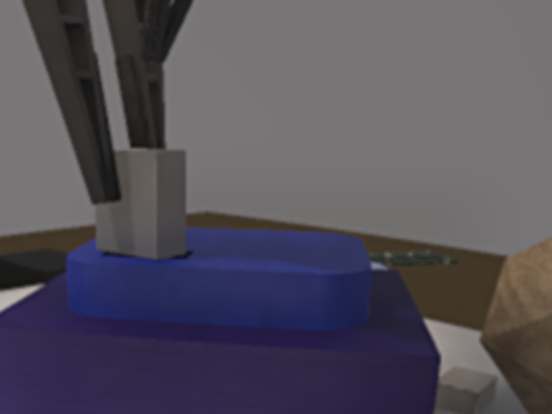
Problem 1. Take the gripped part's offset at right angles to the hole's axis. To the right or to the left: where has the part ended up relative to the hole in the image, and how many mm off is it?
To the left, 1.6 mm

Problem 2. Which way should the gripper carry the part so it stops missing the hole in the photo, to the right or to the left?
It should carry it to the right.

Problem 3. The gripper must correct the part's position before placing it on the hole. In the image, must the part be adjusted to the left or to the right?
To the right
